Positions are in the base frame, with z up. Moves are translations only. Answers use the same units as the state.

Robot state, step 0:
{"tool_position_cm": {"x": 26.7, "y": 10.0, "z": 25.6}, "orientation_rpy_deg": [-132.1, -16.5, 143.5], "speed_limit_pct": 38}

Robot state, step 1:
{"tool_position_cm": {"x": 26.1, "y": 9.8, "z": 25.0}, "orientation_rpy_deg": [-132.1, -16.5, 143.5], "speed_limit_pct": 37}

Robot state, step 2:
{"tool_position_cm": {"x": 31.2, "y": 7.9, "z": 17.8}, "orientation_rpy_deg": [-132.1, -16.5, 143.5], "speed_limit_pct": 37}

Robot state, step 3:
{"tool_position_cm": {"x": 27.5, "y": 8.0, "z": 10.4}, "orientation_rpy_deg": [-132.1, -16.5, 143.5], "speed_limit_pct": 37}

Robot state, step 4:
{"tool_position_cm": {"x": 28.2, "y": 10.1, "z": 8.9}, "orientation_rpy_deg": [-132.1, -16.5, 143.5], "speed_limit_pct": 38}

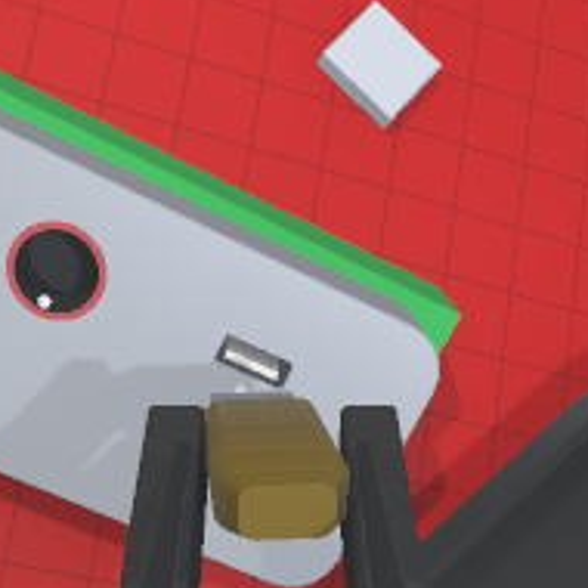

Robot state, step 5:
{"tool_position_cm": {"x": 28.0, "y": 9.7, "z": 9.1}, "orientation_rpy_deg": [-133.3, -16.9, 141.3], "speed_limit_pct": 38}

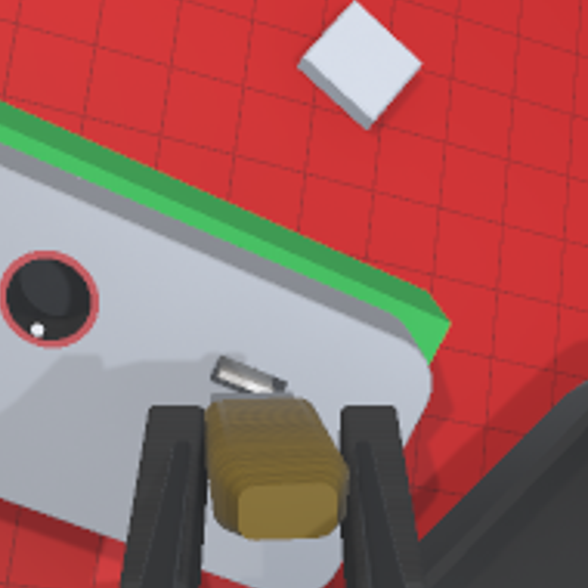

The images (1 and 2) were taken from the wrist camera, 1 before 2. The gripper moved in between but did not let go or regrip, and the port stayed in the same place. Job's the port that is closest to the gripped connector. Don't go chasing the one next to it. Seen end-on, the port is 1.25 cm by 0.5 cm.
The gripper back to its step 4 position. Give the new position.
{"x": 28.2, "y": 10.1, "z": 8.9}
